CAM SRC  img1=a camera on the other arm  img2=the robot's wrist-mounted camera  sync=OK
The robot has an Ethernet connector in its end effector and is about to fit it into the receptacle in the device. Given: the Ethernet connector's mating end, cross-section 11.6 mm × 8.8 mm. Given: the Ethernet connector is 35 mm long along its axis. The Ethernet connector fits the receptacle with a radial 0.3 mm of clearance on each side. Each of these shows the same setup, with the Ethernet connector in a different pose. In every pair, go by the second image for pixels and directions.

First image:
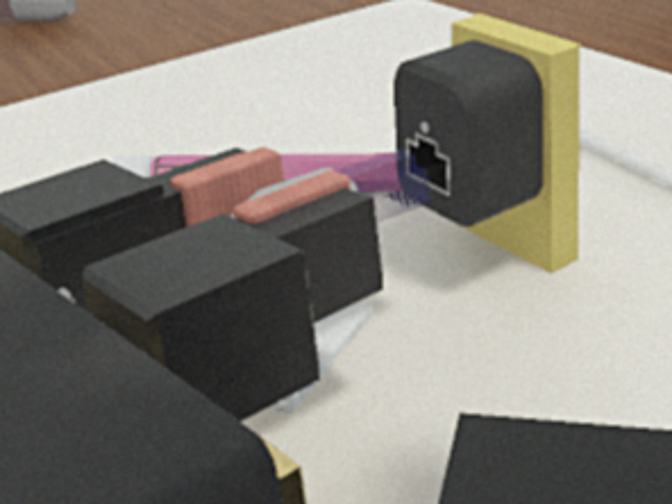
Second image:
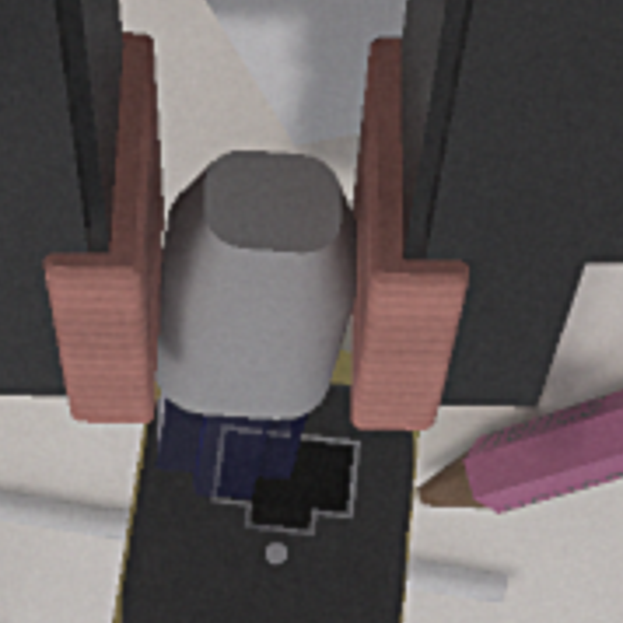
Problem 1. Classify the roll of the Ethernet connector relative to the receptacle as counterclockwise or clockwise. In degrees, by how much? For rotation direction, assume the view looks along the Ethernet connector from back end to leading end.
5.2° counterclockwise
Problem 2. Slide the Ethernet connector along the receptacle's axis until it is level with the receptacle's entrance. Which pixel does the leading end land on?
(220, 487)
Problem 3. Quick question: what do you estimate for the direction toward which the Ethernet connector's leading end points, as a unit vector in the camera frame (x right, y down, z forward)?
[-0.09, 0.38, 0.92]

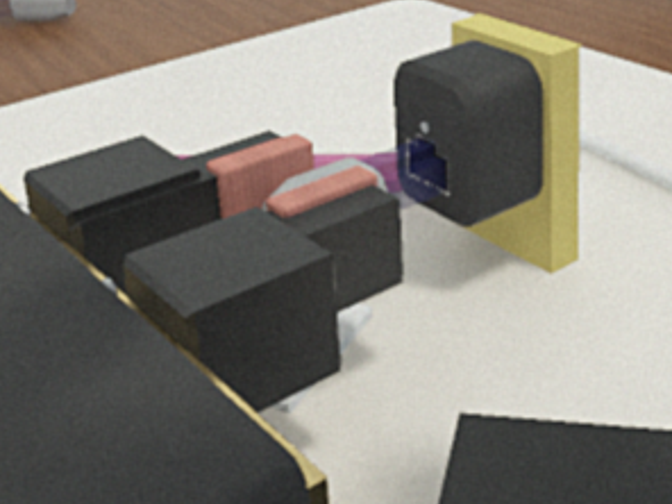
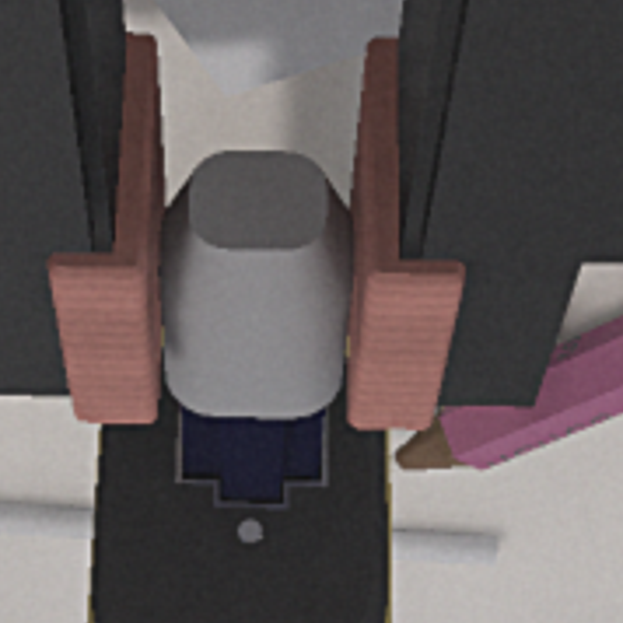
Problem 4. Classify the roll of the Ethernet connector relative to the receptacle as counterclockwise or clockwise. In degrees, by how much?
0.0°
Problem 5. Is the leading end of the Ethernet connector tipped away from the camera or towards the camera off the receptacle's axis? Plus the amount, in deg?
0.0°
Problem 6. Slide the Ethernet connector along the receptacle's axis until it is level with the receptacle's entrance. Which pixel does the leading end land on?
(252, 444)
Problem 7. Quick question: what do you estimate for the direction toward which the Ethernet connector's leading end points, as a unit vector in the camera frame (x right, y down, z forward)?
[0.01, 0.38, 0.92]
